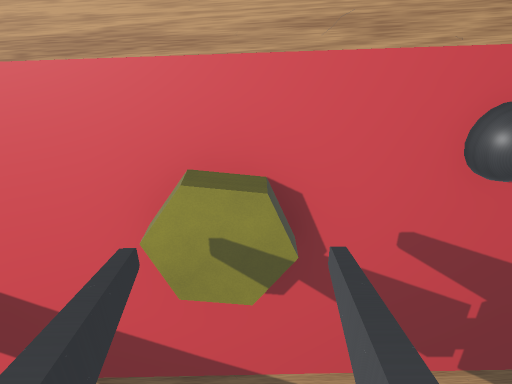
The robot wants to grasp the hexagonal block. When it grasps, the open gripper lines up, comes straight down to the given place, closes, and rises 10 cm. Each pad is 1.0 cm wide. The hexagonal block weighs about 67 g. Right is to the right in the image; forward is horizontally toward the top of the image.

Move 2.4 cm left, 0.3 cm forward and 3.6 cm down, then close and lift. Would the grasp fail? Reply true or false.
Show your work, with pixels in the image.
Open fingertips: [111, 204] and [266, 203]
Their height above the table: 1.1 cm
Way in: a finger hits the hexagonal block at [266, 202].
Answer: true

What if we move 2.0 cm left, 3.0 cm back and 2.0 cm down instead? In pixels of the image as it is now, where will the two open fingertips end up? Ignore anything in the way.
[118, 280] and [273, 279]

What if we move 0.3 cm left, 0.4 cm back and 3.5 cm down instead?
[154, 219] and [307, 217]
